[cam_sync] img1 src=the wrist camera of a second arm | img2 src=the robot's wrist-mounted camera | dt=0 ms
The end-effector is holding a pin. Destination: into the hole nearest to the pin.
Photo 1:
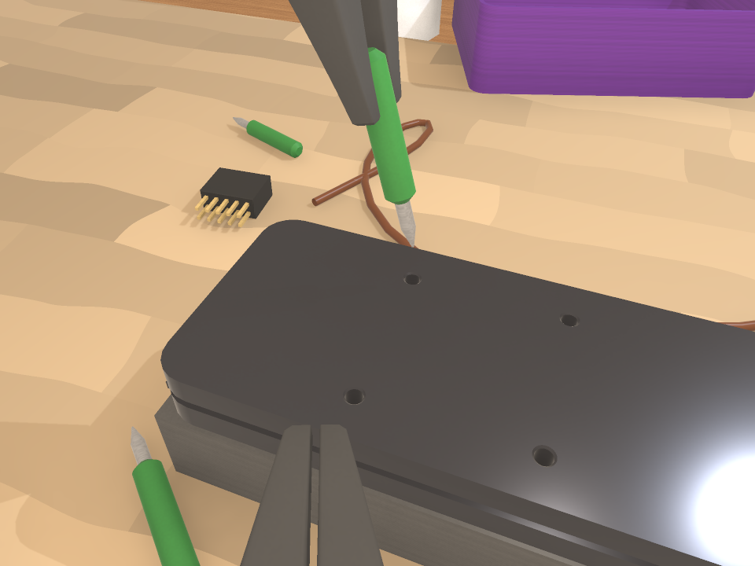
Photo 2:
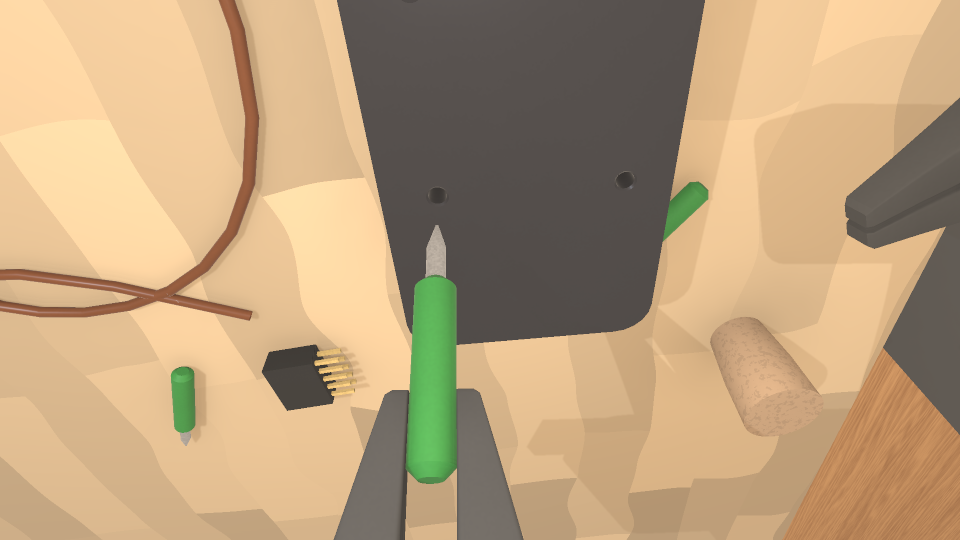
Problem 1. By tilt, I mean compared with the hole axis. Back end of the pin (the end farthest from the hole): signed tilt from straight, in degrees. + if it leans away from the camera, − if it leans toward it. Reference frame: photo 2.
17°
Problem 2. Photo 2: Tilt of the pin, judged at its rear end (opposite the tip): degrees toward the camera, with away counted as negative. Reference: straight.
-17°
